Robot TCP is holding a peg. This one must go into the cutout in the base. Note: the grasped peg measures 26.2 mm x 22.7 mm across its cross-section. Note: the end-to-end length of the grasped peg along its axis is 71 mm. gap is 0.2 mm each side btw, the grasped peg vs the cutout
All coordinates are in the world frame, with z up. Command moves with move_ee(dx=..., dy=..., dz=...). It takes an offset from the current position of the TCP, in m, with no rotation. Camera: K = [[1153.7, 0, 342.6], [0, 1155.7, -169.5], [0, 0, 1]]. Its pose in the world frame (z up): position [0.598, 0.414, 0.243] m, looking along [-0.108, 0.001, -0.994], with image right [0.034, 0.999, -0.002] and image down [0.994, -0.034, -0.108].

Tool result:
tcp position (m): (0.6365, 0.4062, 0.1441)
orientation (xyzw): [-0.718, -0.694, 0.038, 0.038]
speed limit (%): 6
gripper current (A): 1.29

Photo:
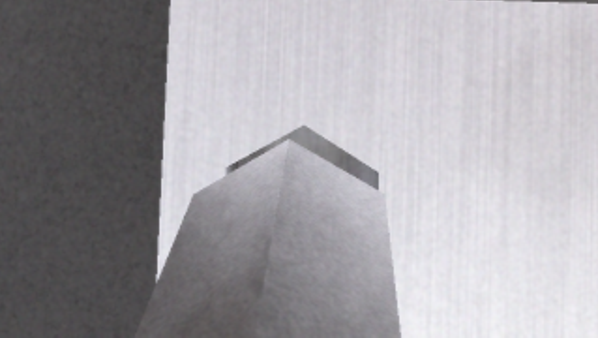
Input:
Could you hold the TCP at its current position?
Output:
move_ee(dx=0.0000, dy=0.0000, dz=0.0000)
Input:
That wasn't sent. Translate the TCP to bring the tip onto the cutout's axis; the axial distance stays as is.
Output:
move_ee(dx=0.0043, dy=-0.0002, dz=0.0000)
